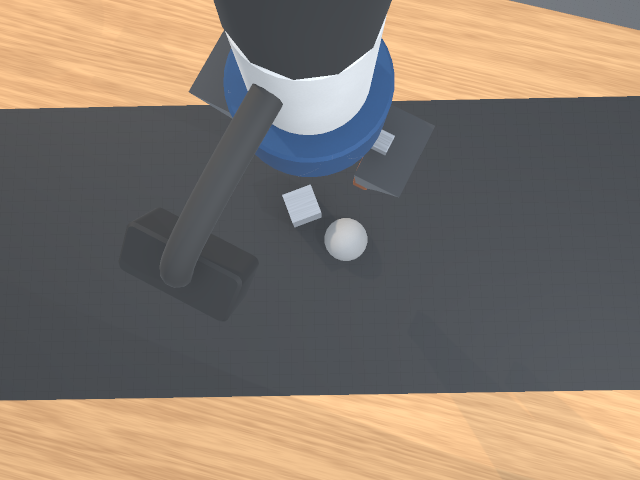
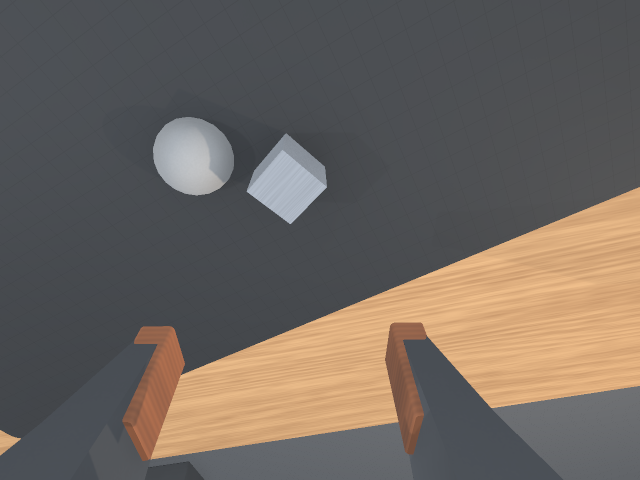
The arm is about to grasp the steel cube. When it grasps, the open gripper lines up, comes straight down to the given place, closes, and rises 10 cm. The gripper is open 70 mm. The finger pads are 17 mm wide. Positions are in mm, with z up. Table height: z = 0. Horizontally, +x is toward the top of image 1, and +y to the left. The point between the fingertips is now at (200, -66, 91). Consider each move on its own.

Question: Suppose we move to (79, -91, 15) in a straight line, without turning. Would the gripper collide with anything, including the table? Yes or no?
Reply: No

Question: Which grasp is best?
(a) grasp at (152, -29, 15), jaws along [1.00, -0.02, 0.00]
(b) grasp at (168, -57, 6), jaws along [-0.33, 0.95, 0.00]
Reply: (b)

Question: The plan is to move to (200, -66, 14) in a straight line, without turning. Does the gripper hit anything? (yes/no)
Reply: no

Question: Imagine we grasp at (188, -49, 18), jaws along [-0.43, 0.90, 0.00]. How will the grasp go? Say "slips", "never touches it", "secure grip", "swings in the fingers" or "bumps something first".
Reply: secure grip

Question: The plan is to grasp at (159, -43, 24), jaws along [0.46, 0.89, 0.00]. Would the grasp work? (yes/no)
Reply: no

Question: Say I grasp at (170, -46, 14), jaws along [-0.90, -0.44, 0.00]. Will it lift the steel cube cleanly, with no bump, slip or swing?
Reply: Yes

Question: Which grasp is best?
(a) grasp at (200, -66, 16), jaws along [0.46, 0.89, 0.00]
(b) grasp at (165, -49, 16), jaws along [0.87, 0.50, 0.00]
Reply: (b)

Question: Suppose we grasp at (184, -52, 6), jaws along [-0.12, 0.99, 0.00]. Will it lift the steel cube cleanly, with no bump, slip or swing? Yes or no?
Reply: Yes

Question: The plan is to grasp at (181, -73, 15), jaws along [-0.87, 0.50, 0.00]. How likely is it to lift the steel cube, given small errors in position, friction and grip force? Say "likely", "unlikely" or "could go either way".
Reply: unlikely

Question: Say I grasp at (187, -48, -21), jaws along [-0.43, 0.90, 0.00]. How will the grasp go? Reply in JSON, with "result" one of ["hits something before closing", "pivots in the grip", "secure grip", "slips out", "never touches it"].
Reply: {"result": "hits something before closing"}

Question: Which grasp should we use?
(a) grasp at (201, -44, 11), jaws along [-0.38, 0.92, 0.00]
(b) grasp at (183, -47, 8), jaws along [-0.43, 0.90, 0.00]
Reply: (b)
